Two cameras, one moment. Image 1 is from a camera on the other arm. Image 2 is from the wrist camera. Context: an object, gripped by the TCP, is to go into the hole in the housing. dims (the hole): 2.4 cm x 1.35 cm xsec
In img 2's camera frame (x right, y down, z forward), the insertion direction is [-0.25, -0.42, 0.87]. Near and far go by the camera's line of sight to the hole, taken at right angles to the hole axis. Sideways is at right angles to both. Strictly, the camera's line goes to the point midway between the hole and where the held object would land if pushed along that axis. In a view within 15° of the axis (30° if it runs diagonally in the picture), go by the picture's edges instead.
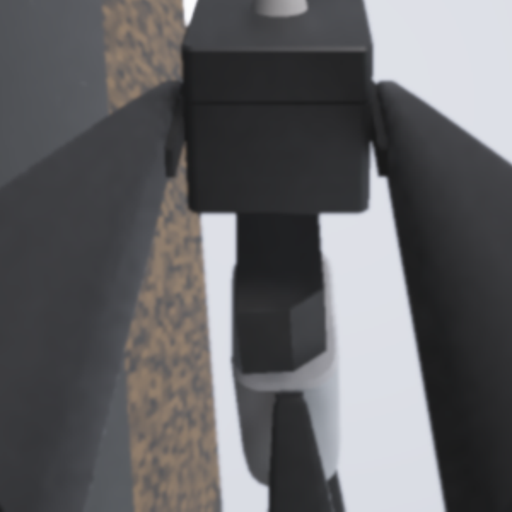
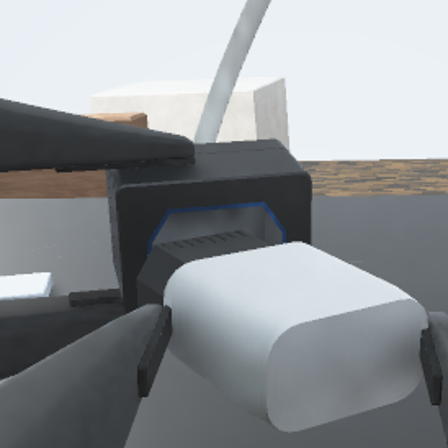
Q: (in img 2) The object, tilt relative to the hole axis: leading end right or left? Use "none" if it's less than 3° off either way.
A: Left
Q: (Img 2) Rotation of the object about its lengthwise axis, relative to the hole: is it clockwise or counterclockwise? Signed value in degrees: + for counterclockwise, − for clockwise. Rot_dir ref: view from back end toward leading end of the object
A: -2
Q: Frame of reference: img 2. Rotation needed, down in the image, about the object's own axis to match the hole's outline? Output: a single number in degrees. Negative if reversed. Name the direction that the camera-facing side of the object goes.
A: 2
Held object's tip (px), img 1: (278, 247)
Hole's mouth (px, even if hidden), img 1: (280, 160)
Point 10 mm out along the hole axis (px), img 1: (280, 219)
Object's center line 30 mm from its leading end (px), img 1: (287, 367)
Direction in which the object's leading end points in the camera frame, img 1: [-0.04, -0.76, -0.65]
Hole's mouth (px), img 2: (218, 245)
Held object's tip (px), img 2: (199, 273)
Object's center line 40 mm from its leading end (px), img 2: (332, 353)
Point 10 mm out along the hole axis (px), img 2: (228, 265)
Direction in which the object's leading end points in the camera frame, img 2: [-0.55, -0.33, 0.77]
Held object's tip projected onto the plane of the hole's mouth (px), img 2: (188, 249)
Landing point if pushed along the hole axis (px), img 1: (277, 176)
